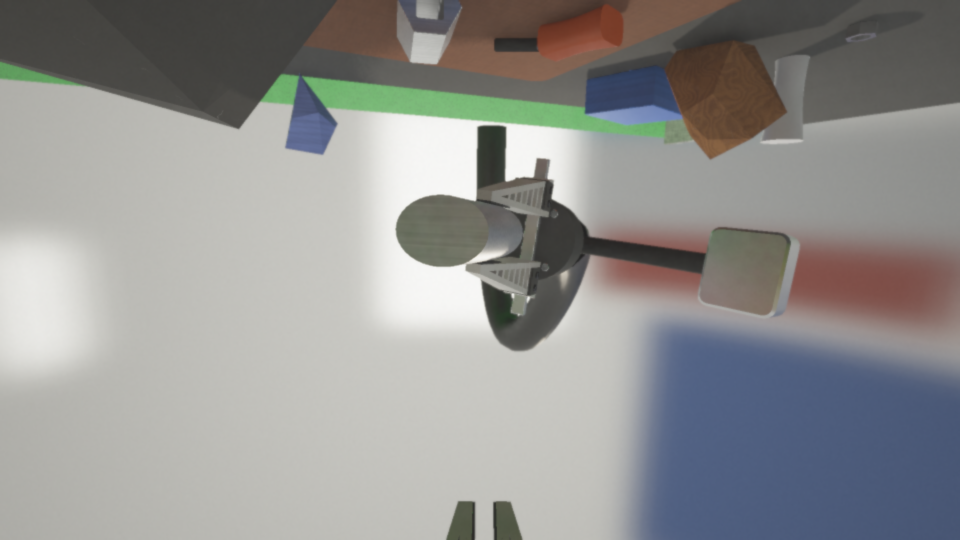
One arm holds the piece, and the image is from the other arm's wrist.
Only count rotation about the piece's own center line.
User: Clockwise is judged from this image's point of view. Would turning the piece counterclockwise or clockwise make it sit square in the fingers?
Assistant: clockwise
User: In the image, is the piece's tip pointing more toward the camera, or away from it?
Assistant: toward
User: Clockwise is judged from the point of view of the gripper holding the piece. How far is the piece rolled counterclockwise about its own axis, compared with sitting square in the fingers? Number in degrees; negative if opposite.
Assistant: -6.2
